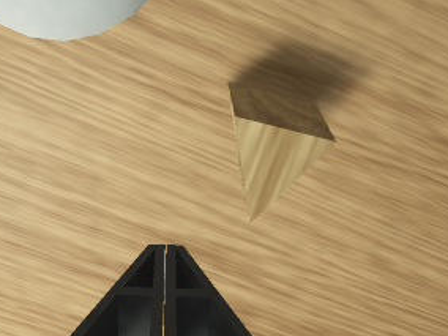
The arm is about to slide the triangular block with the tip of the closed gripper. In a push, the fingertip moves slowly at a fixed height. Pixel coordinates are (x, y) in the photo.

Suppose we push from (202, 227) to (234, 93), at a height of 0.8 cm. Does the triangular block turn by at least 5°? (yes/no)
yes
